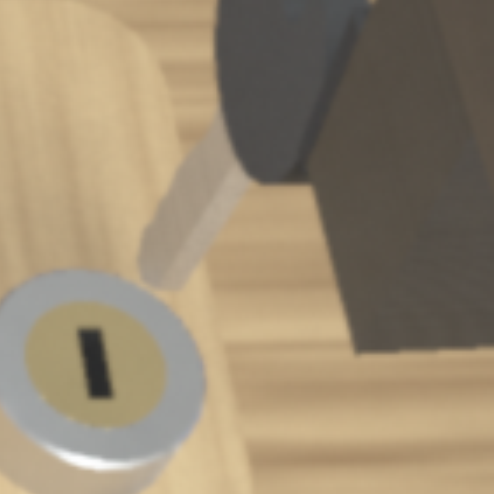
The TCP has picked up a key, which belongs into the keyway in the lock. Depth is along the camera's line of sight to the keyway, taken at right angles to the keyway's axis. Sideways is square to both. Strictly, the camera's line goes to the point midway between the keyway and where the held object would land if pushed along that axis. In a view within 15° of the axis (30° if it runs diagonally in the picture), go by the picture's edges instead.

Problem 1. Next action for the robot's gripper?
It's lined up and straight, so guide it straight in.
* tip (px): (151, 270)
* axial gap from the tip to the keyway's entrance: 18.4 mm
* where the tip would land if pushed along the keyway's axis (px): (94, 363)
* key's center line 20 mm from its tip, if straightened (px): (225, 148)
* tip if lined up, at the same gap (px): (151, 270)
